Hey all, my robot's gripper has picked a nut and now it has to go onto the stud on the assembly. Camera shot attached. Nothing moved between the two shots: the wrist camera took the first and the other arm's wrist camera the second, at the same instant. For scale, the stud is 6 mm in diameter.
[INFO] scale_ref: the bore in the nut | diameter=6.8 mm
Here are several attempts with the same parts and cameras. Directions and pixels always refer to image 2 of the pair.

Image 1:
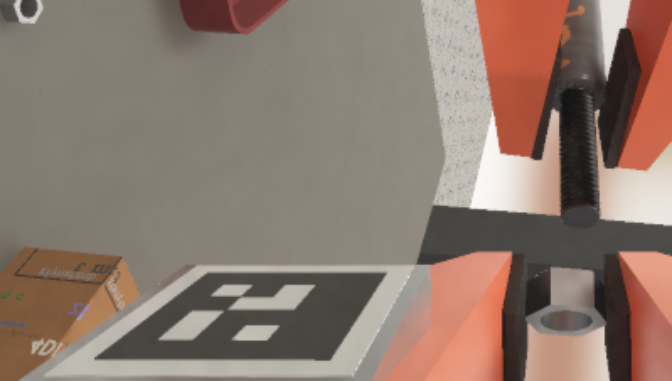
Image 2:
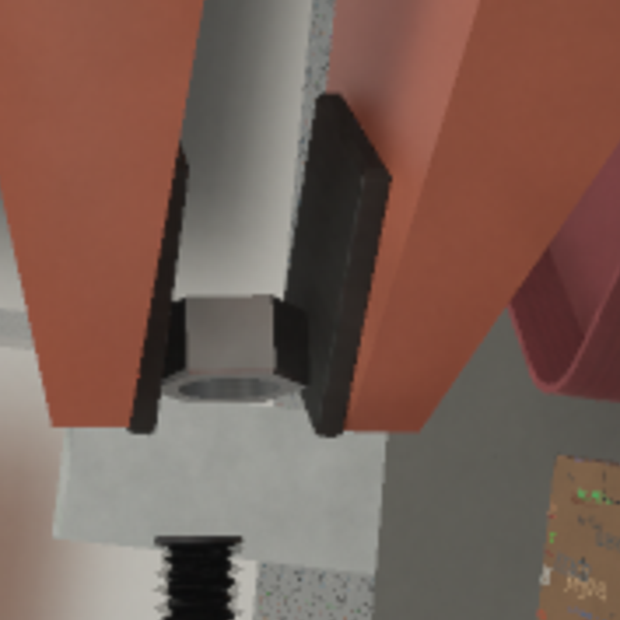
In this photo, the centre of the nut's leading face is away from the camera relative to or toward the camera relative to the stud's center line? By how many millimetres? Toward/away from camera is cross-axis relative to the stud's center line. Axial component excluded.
away, 1.5 mm
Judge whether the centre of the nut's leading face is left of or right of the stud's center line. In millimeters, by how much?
right, 2.0 mm
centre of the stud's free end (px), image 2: [198, 536]
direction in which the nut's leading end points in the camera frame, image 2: [0.02, 0.95, -0.30]

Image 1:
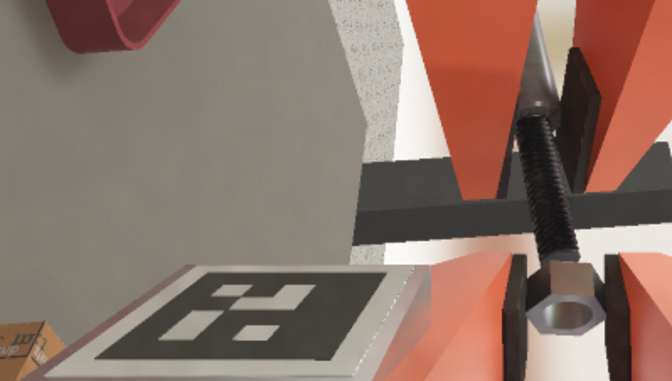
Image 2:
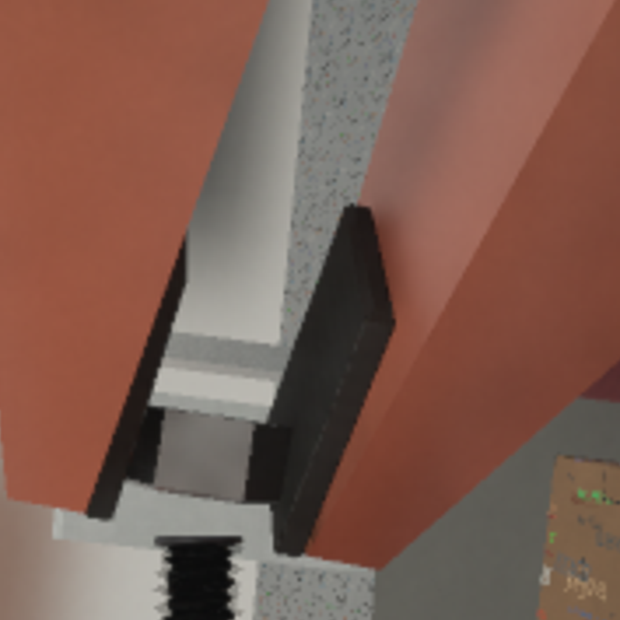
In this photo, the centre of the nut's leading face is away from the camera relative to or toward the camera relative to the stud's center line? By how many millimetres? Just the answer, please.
away, 0.1 mm
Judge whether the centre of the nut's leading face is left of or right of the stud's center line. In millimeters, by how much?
0.0 mm
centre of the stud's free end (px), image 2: [198, 536]
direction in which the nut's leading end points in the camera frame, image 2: [-0.15, 0.98, -0.09]

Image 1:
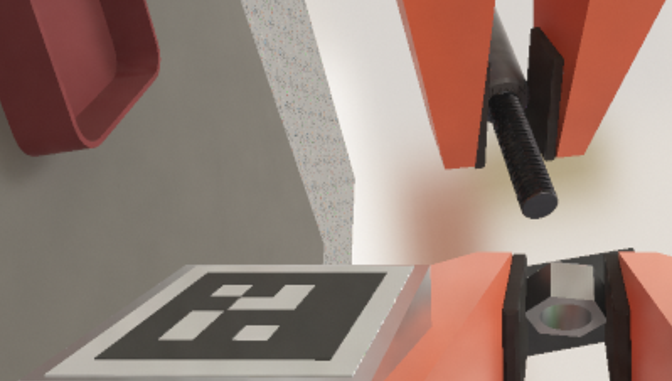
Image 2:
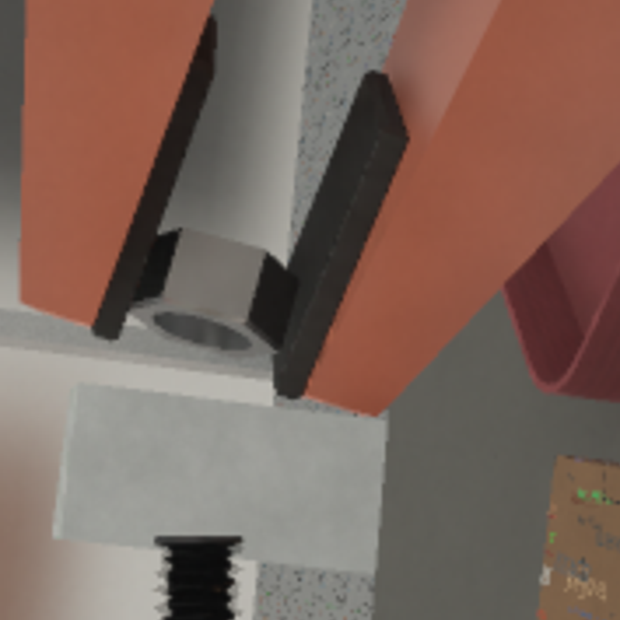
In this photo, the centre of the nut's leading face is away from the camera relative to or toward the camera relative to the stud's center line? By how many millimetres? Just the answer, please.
0.0 mm
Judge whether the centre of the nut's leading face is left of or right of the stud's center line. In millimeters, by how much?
right, 0.3 mm
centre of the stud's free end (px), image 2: [198, 536]
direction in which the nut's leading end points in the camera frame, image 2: [-0.27, 0.91, -0.30]
